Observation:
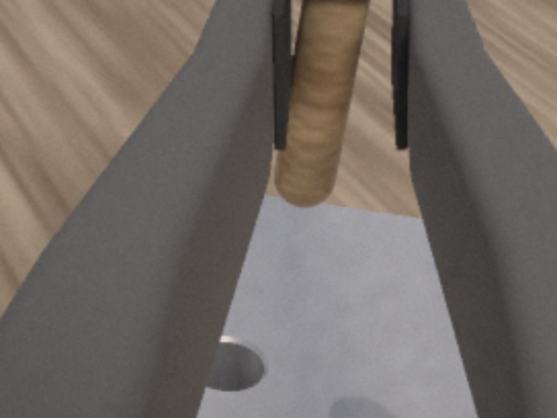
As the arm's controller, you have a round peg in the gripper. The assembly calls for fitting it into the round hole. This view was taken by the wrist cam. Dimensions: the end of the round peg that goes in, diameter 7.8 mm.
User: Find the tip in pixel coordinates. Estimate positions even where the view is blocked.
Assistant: [300, 201]
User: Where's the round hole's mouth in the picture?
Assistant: [227, 363]
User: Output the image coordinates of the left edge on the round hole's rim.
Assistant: [190, 358]
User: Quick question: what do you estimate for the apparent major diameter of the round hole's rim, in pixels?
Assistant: 75
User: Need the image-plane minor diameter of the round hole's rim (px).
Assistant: 49
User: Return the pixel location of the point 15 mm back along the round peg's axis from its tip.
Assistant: [318, 99]
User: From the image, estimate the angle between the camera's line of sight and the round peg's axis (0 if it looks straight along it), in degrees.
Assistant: 54.6
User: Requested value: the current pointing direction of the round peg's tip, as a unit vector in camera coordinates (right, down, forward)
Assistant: [-0.16, 0.91, 0.39]
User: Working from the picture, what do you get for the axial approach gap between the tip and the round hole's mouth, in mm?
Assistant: 22.7
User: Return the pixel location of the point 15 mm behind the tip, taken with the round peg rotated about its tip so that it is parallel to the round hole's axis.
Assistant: [315, 94]
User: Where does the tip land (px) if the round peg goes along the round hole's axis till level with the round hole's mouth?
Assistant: [278, 350]
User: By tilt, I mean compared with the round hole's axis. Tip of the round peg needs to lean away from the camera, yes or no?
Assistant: No
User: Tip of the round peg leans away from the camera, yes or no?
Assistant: Yes
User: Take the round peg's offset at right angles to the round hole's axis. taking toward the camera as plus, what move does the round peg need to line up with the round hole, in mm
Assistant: +3.8 mm
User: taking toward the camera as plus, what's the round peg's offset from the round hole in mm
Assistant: -3.8 mm
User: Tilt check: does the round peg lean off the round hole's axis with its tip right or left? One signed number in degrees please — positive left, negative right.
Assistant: 1.4
